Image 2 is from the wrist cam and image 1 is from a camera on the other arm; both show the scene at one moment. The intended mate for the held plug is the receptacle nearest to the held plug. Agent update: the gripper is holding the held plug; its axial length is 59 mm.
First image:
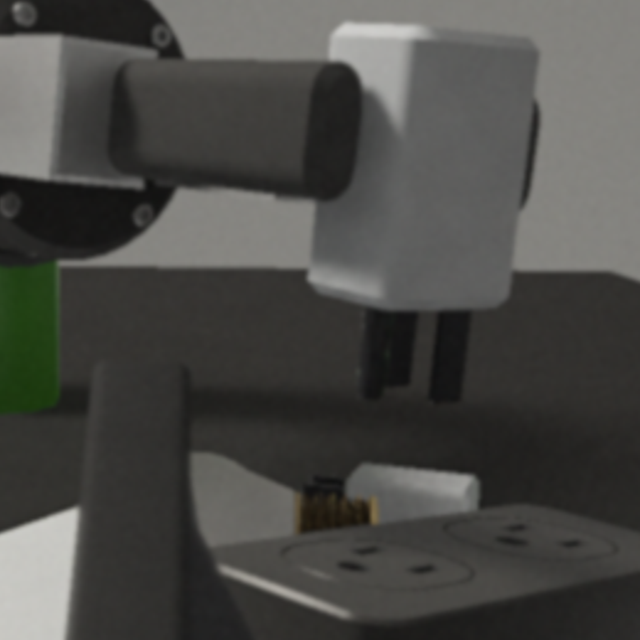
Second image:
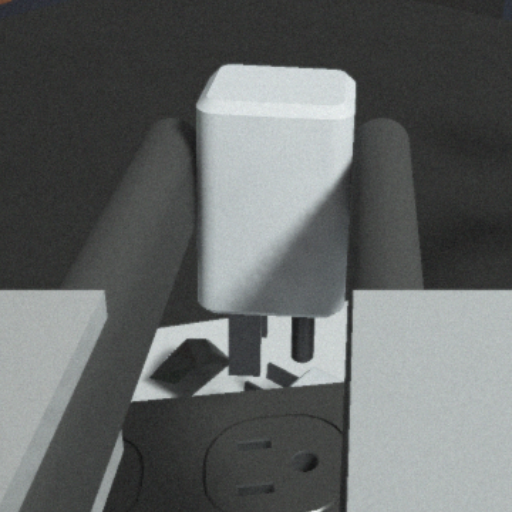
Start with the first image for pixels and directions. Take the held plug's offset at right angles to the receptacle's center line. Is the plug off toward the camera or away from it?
away
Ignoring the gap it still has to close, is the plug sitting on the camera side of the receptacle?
No
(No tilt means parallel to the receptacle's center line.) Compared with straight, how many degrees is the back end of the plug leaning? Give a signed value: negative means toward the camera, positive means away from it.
-2.9°
